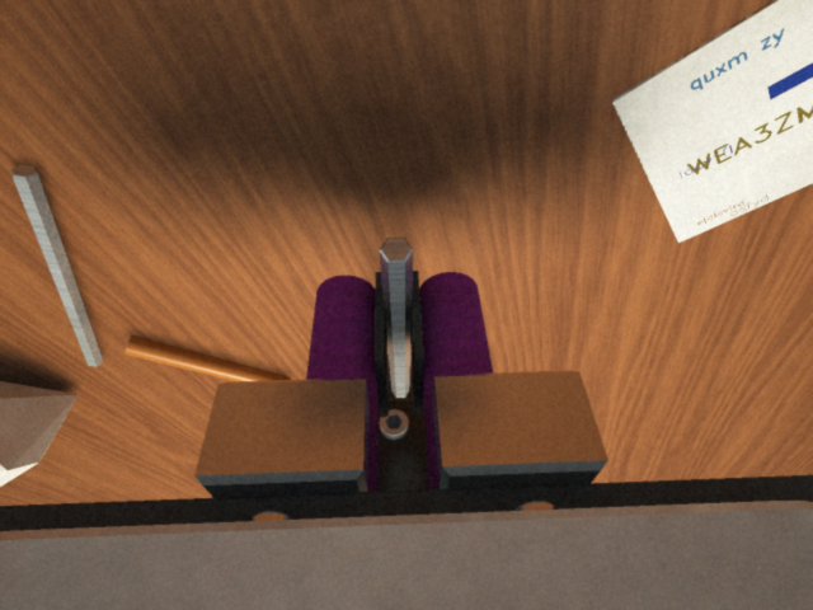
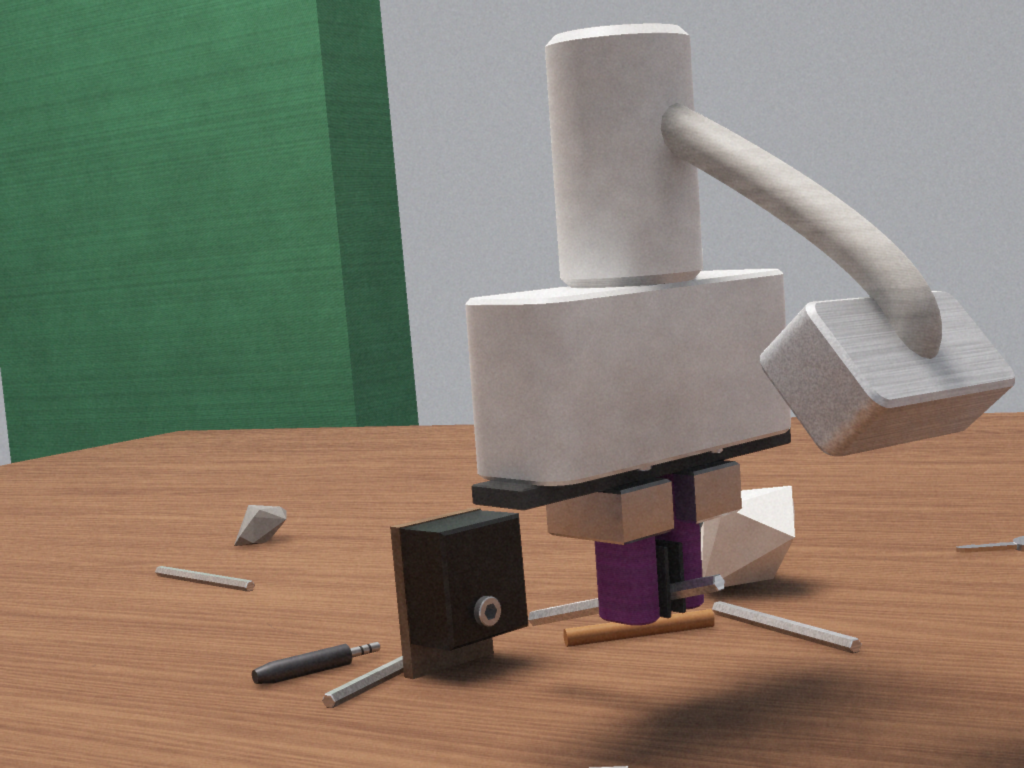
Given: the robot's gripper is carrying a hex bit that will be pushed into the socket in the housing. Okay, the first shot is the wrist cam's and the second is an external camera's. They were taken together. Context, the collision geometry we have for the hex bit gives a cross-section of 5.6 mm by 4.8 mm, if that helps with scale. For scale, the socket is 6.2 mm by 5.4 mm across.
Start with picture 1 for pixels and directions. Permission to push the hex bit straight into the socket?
No. Tilt the hex bit's back end 13 deg away from the camera, pivoting on its tip. Move the hex bit 3 mm left and 1 mm away from the camera. Then guide it straight in.
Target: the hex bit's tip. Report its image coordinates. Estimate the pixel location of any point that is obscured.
x=400, y=390
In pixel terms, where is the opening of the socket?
x=393, y=422
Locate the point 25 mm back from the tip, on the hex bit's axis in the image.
x=399, y=366
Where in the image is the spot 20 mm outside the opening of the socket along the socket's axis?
x=392, y=395
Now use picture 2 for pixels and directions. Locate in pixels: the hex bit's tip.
x=533, y=618
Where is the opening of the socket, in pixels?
x=490, y=611
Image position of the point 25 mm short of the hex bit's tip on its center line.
x=583, y=608
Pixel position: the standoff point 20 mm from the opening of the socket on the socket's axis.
x=530, y=617
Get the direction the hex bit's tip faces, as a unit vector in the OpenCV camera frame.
[-0.65, 0.24, 0.72]
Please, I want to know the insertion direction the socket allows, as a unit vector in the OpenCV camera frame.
[-0.69, 0.00, 0.72]
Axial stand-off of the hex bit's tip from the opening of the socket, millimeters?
24 mm
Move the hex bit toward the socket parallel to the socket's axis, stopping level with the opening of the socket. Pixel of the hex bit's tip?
x=485, y=611
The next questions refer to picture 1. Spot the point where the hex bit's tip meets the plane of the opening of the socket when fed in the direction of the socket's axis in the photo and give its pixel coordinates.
x=401, y=423
